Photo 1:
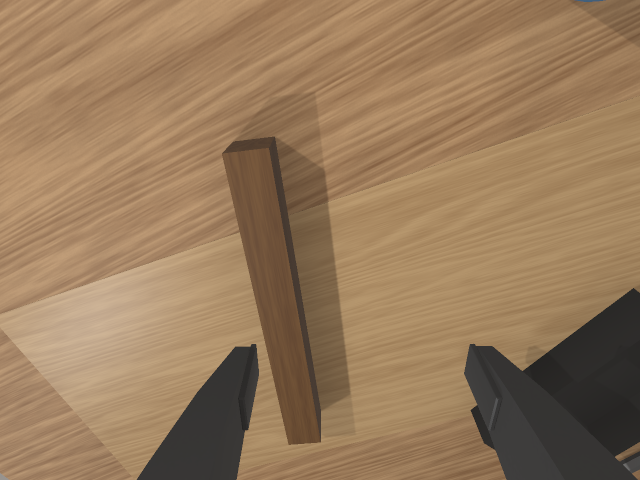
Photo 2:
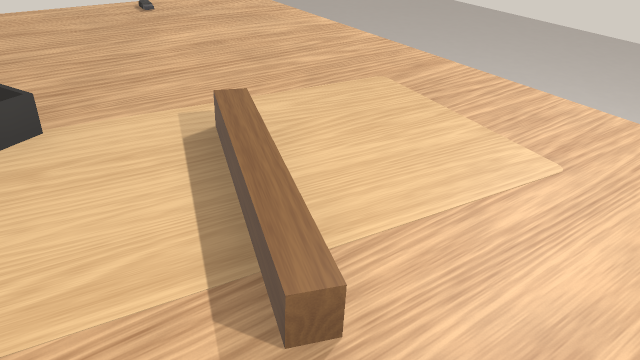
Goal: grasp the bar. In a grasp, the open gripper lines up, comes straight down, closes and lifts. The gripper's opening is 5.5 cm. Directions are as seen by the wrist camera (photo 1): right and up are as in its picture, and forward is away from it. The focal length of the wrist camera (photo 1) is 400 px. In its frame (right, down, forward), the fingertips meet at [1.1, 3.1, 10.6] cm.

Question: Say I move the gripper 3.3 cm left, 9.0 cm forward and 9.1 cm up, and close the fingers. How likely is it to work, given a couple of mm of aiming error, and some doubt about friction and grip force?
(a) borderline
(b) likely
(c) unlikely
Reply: c

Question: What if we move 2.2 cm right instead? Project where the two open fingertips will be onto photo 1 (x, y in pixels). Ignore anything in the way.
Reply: [341, 358] and [550, 358]

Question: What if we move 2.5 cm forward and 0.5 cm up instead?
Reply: [269, 320] and [438, 320]
